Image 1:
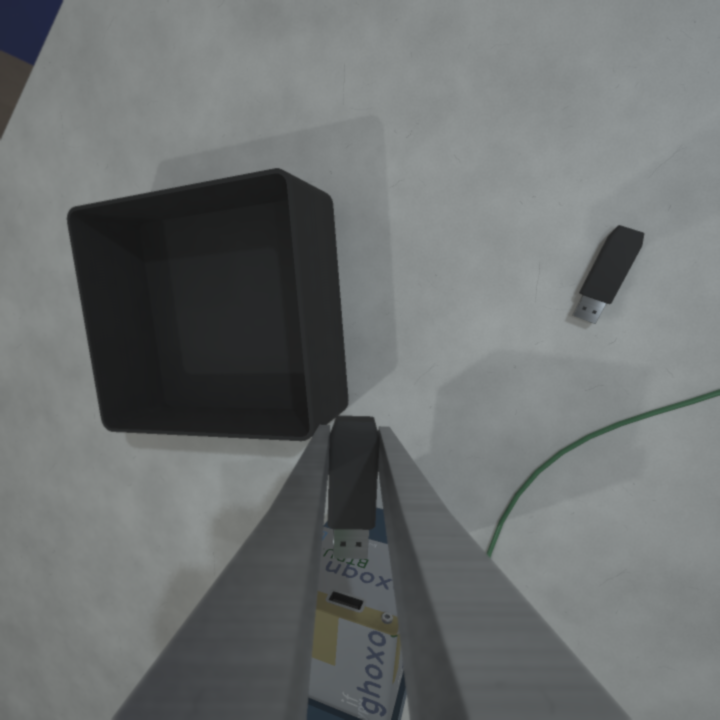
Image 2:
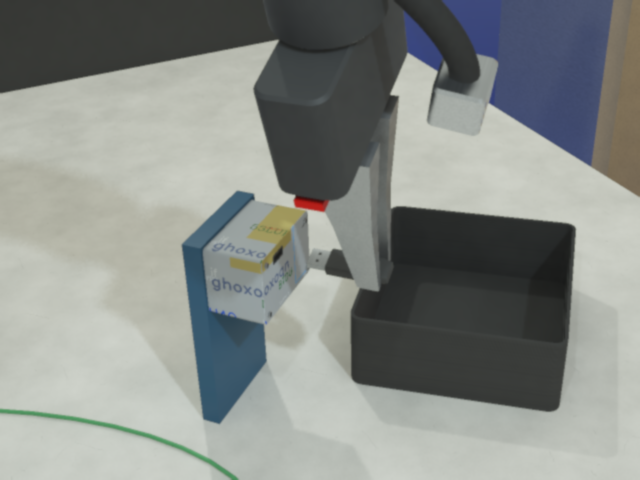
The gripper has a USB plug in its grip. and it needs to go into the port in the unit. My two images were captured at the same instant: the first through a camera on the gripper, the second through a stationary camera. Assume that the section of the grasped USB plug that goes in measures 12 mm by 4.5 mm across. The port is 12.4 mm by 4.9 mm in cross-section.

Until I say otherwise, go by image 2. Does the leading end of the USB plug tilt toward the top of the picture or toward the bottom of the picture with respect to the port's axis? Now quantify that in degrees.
1.2 degrees down
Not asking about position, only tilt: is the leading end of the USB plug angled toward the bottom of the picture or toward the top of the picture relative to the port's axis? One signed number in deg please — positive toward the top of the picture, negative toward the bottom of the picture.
-1.2
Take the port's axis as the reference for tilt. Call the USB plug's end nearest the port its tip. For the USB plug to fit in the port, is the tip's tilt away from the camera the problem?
No
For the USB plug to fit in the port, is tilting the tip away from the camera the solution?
Yes
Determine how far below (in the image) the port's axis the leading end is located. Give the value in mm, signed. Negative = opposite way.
-3
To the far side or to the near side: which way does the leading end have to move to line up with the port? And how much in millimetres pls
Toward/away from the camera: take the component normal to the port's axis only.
4 mm to the far side
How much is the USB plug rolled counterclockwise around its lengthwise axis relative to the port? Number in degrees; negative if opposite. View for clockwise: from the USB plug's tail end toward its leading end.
20.1
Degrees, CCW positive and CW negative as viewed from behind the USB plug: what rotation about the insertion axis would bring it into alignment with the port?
-20.1°
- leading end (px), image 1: [350, 554]
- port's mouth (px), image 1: [346, 600]
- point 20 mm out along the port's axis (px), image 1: [349, 552]
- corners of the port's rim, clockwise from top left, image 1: [333, 591], [364, 600], [359, 610], [328, 600]
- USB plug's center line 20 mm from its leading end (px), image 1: [352, 502]
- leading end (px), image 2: [310, 257]
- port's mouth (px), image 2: [277, 255]
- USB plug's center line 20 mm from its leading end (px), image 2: [341, 263]
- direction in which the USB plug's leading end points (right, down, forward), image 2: [-0.93, -0.17, 0.32]
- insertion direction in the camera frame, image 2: [-0.92, -0.19, 0.35]
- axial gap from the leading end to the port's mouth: 22 mm
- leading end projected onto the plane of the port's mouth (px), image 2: [276, 250]
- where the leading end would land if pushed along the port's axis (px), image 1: [345, 610]
